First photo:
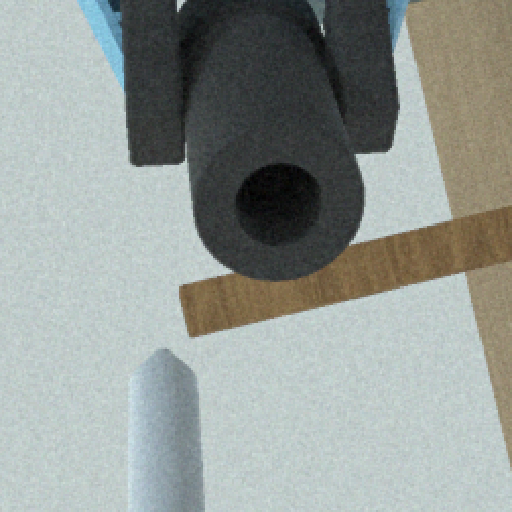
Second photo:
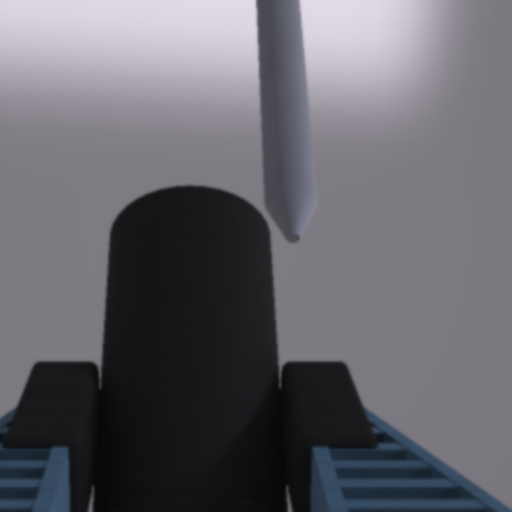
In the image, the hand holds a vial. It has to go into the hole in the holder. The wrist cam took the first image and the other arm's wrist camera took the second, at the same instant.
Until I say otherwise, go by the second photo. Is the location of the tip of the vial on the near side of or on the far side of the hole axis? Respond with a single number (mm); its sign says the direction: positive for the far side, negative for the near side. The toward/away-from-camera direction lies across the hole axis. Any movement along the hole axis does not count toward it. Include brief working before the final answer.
The second photo: tip at (293, 238), hole at (190, 239)
The first photo: tip at (162, 355), hole at (279, 205)
Let g be the gap along the axis, d the offset away from the second photo's camera, and s the offset to the right in the second photo
s ≈ 14.9 mm
In the second photo it looks 0.1 mm out along the axis: 0.75 g - 0.66 d + 0.04 s = 0.1
In the first photo it looks 14.8 mm out along the axis: 0.41 g + 0.88 d - 0.23 s = 14.8
Solving: g = 12.5 mm, d = 14.9 mm
Final answer: 14.9

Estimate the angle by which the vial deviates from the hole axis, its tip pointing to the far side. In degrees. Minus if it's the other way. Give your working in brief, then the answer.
Tip at (293, 238)
50 mm back along its center line: (280, 38)
If it were straight, that would be at (276, 34)
The difference has a component of 4.2 px to the far side
At about 4.3 px/mm, that's 4.2 / 4.3 = 1.0 mm
Its rear end leans asin(1.0 / 50) = 1° that way, so its tip points to the near side
Final answer: -1

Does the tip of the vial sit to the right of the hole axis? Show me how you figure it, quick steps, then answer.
Tip at (293, 238), hole at (190, 239)
Gap along the axis ≈ 12.4 mm
Pushed straight in, it lands at (298, 301)
Its miss has a component of 105.2 px right
Scale that way ≈ 7.04 px/mm
Offset = 105.2 / 7.04 = 14.9 mm
Final answer: Yes

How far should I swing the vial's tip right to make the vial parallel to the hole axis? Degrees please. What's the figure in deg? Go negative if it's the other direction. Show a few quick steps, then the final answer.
Tip at (293, 238)
50 mm back along its center line: (280, 38)
If it were straight, that would be at (276, 34)
The difference has a component of 4.0 px right
At about 5.43 px/mm, that's 4.0 / 5.43 = 0.7 mm
Its rear end leans asin(0.7 / 50) = 1° that way, so its tip points left
Final answer: 1
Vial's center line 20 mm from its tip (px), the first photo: (165, 443)
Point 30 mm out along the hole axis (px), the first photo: (303, 313)
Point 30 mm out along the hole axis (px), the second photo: (190, 94)
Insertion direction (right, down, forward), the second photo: [0.00, 0.75, -0.66]
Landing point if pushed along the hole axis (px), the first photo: (160, 309)

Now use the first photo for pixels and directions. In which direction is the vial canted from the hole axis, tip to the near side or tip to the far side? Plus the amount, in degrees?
Near side, 1 degree

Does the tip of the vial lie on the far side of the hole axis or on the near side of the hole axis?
Far side

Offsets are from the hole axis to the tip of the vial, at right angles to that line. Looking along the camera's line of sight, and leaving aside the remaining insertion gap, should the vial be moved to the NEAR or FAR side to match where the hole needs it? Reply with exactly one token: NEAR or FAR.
NEAR

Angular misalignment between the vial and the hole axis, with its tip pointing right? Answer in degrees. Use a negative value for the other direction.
1
